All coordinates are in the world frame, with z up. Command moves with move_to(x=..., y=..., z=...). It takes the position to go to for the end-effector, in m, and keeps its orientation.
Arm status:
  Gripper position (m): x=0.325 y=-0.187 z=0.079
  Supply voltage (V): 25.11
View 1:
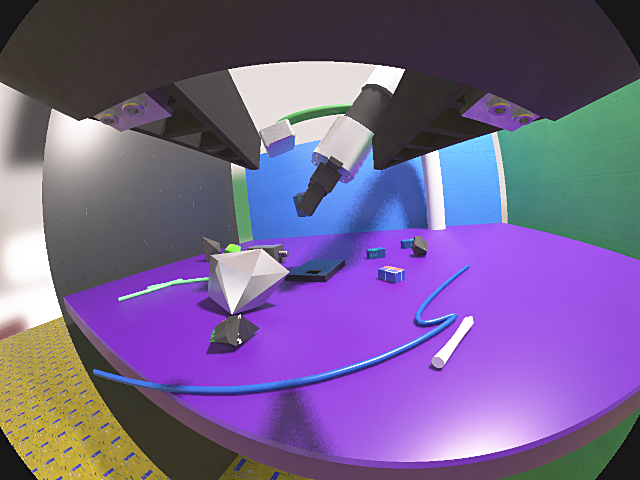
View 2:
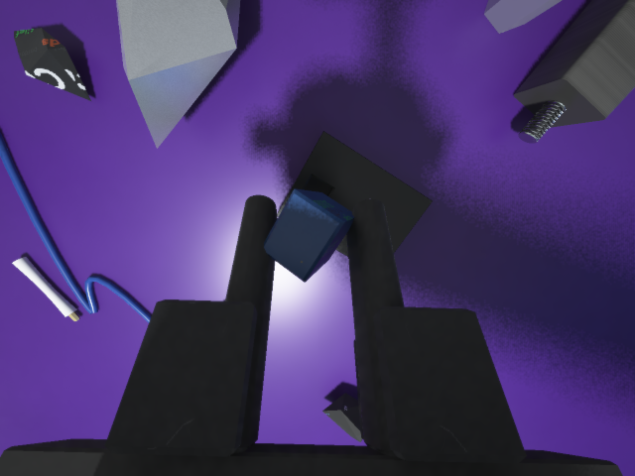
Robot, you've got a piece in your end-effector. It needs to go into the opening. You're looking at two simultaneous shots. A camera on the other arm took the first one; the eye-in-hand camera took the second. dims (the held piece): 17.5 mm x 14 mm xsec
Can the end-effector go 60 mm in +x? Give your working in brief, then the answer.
Now at x=0.325 y=-0.187 z=0.079
Move by x=0.060 y=0.000 z=0.000
x: 0.325 + 0.060 = 0.385
y: -0.187 + 0.000 = -0.187
z: 0.079 + 0.000 = 0.079
So: move_to(x=0.385, y=-0.187, z=0.079)

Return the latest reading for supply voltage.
25.11 V
